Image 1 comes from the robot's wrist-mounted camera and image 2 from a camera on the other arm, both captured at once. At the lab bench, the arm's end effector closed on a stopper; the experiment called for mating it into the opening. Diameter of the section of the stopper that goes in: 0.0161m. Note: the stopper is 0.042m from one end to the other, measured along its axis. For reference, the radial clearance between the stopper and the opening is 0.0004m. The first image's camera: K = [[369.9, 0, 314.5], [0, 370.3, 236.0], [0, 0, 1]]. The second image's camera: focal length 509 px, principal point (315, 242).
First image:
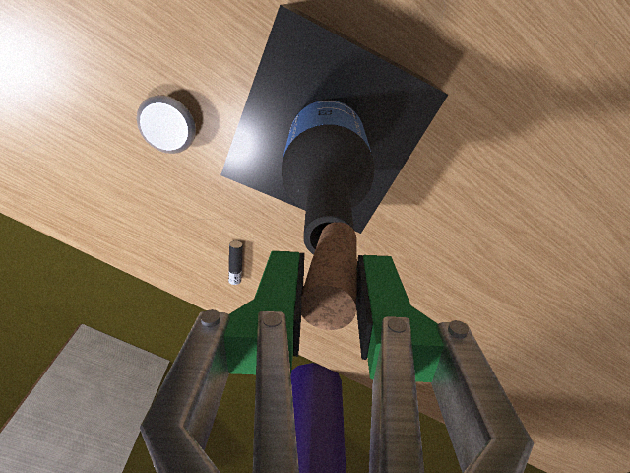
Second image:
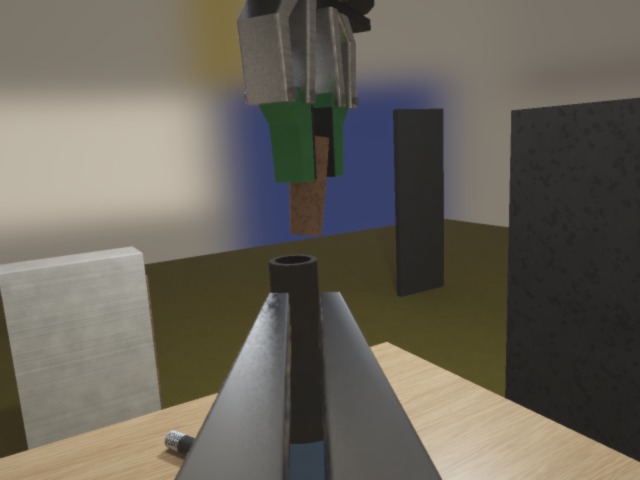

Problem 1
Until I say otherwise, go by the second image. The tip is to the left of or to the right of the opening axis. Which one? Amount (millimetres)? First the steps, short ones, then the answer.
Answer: Tip at (305, 233), opening at (292, 259)
Gap along the axis ≈ 13.0 mm
Pushed straight in, it lands at (307, 262)
Its miss has a component of 14.3 px to the right
Scale that way ≈ 2.2 px/mm
Offset = 14.3 / 2.2 = 6.5 mm
Final answer: right, 6.5 mm
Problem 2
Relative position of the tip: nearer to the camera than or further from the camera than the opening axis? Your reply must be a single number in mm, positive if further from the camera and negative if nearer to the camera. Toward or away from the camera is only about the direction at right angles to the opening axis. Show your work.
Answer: The second image: tip at (305, 233), opening at (292, 259)
The first image: tip at (338, 237), opening at (329, 238)
Let g be the gap along the axis, d the offset away from the second image's camera, and s the offset to the right in the second image
s ≈ 6.5 mm
In the second image it looks 11.1 mm out along the axis: 0.98 g + 0.22 d = 11.1
In the first image it looks 3.7 mm across the axis (right is positive): -0.91 d - 0.41 s = 3.7
Solving: g = 12.9 mm, d = -7.0 mm
Final answer: -7.0
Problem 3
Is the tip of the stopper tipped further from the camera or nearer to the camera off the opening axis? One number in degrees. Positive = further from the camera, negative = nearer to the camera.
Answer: -5
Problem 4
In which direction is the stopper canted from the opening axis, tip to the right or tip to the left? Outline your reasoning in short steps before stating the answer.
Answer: Tip at (305, 233)
20 mm back along its center line: (307, 188)
If it were straight, that would be at (303, 188)
The difference has a component of 4.3 px to the right
At about 2.28 px/mm, that's 4.3 / 2.28 = 1.9 mm
Its tail end leans asin(1.9 / 20) = 5° that way, so its tip points to the left
Final answer: left
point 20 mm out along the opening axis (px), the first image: (329, 266)
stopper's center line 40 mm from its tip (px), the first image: (327, 304)
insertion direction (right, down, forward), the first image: [0.02, -0.54, 0.84]
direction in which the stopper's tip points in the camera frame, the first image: [0.13, -0.49, 0.86]
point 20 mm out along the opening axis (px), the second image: (290, 216)
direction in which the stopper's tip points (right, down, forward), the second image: [-0.04, 0.99, 0.10]
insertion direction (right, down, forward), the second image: [0.05, 0.98, 0.19]
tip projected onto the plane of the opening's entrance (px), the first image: (337, 221)
